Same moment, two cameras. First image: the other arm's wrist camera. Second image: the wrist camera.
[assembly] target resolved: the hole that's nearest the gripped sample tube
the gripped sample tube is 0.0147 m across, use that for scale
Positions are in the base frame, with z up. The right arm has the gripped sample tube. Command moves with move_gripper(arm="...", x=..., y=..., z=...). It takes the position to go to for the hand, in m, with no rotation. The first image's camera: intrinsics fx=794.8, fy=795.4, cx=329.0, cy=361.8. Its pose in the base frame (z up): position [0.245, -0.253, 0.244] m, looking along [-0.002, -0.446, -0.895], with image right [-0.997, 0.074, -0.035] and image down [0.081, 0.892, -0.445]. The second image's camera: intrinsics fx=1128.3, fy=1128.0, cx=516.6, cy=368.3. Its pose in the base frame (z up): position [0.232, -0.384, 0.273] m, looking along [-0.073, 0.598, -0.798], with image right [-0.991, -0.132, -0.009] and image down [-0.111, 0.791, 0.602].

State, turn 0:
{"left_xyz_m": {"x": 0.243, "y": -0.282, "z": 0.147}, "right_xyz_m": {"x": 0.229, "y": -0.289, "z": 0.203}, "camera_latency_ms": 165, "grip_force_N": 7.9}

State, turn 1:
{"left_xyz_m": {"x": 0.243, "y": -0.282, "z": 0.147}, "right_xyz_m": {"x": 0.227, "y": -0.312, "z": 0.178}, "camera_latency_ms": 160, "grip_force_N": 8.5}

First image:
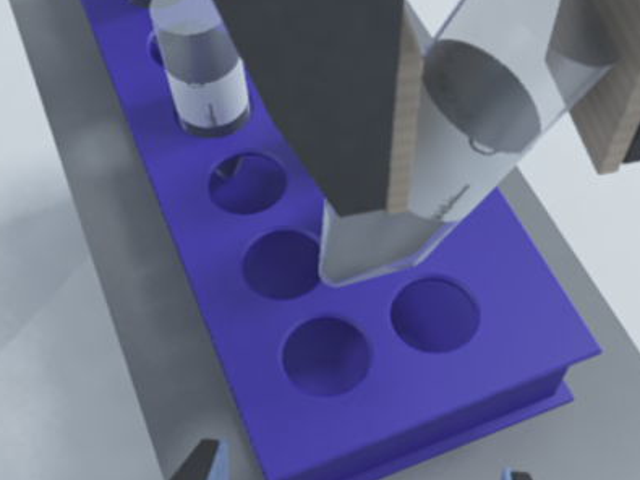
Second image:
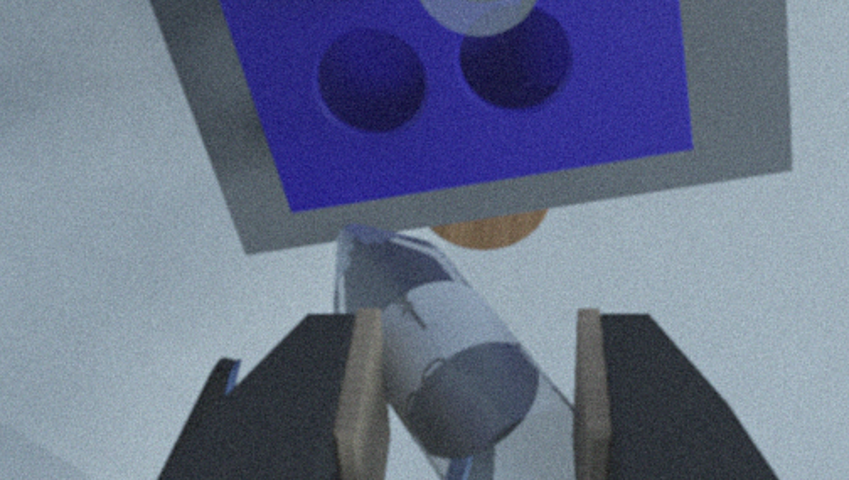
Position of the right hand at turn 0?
{"x": 0.229, "y": -0.289, "z": 0.203}
